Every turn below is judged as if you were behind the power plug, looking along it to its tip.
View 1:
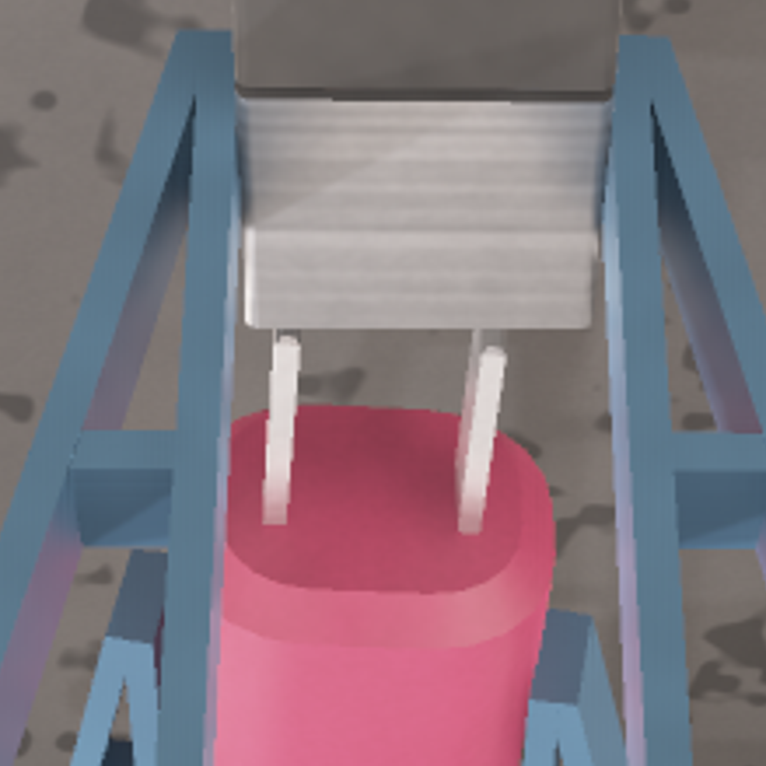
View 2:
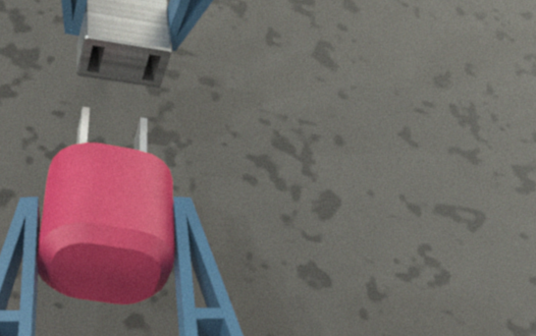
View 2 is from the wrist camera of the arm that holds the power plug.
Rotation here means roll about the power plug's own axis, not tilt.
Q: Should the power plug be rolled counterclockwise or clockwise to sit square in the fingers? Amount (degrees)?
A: Counterclockwise, 10 degrees
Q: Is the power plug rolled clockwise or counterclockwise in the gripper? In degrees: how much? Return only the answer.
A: Clockwise, 10 degrees
